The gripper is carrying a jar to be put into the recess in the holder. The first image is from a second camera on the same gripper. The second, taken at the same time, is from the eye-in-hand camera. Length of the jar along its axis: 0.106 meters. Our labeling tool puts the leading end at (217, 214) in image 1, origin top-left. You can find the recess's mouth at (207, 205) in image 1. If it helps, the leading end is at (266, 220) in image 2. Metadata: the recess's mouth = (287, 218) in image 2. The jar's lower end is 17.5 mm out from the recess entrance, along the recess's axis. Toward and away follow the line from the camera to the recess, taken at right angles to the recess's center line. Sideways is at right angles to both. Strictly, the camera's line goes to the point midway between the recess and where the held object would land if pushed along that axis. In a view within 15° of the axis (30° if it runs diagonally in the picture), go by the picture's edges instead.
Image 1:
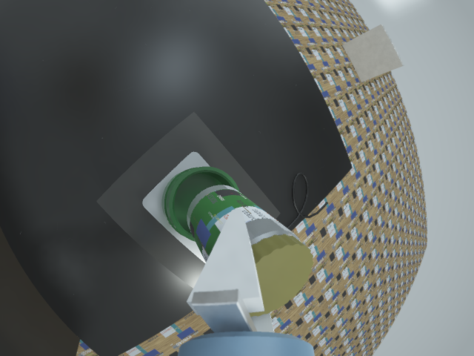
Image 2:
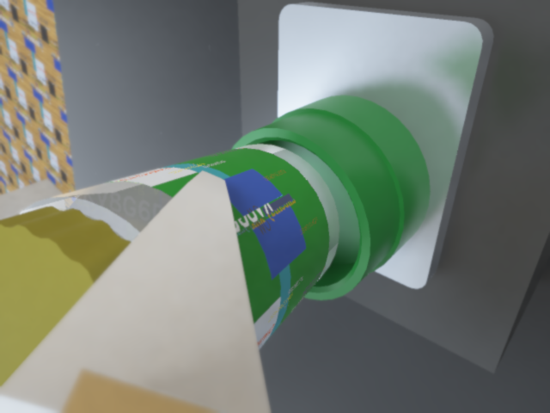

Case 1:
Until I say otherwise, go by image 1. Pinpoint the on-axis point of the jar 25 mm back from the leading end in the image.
(226, 225)

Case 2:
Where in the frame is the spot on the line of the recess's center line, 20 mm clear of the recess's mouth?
(213, 206)

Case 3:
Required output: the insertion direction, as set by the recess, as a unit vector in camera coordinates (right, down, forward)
[-0.45, 0.06, 0.89]

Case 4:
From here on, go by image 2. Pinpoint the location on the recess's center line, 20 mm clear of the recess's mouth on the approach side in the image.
(257, 238)

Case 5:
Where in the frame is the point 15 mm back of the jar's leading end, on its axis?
(249, 231)

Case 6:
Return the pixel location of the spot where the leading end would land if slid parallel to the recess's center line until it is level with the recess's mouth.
(293, 204)

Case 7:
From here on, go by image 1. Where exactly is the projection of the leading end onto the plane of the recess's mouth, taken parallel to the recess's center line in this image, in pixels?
(211, 212)

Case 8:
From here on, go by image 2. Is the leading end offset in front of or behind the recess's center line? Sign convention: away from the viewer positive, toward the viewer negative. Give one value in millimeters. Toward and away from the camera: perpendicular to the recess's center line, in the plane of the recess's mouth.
-8

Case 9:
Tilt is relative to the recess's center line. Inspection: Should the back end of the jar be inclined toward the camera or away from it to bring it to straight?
The back end should be inclined 19° away from the camera.

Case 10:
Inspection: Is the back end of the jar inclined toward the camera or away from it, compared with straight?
The back end is inclined 19° toward the camera.

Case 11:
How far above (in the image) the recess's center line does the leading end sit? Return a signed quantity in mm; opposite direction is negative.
4

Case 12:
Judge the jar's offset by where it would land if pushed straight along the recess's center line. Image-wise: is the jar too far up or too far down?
Too far up

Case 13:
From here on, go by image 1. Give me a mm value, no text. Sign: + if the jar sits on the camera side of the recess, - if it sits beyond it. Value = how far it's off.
-6

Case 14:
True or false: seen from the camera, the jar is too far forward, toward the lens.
False
